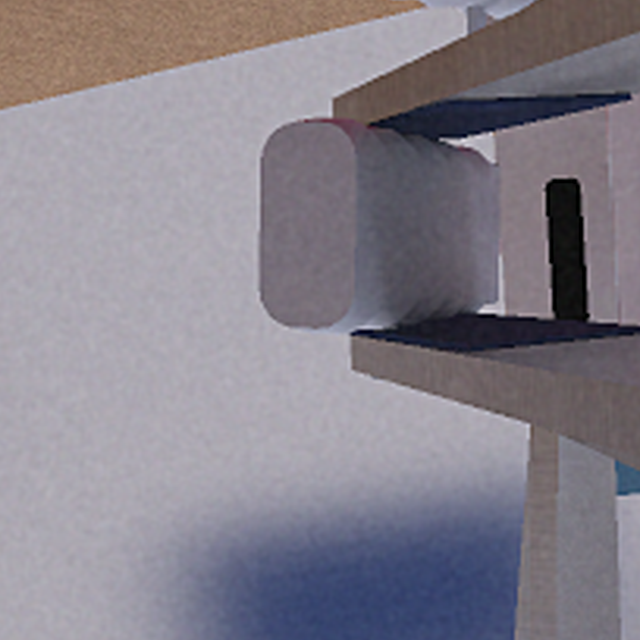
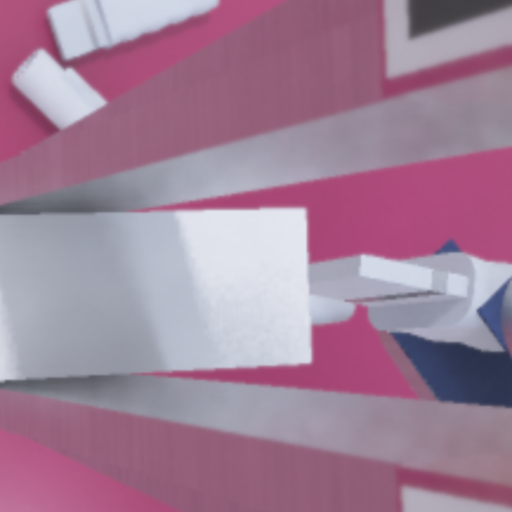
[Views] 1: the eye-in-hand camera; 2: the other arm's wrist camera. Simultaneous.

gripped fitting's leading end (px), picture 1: [489, 233]
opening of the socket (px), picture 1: [566, 252]
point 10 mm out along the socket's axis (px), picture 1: [533, 256]
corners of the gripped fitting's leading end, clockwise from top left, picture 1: [480, 168], [500, 167], [498, 299], [478, 299]
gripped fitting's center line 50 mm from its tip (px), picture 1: [337, 226]
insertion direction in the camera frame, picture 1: [0.55, -0.06, 0.84]
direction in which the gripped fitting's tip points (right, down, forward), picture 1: [0.36, -0.01, 0.93]
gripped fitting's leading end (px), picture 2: [318, 272]
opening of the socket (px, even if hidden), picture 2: [228, 300]
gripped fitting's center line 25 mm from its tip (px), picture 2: [471, 303]
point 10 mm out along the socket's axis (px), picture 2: [297, 298]
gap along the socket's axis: 15 mm
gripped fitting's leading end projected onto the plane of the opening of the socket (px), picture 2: [214, 275]
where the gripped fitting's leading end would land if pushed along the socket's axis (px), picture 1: [543, 230]

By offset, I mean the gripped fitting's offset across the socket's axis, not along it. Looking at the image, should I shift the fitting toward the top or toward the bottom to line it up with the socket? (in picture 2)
Shift it toward the bottom of the image.

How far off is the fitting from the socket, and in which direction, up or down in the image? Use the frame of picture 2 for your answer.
3 mm up

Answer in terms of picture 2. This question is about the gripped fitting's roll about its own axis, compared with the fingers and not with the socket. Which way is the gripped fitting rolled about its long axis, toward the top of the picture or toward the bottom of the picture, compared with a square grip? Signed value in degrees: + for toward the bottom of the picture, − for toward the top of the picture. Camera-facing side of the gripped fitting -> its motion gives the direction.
-4

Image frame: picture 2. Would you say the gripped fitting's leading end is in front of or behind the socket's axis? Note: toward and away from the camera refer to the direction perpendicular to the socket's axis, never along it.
behind

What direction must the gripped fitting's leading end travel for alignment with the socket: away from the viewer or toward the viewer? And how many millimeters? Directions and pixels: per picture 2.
toward, 3 mm

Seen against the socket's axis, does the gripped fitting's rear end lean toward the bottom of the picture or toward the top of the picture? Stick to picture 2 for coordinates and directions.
down

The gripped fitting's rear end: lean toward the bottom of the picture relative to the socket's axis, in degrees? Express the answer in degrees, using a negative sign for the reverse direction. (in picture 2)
12

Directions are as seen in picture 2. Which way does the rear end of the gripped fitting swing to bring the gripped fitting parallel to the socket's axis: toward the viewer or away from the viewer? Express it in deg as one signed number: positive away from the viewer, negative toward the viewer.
-2

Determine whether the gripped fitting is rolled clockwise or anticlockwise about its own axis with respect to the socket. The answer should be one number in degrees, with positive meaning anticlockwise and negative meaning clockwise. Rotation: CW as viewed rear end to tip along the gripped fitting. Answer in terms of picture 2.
-4
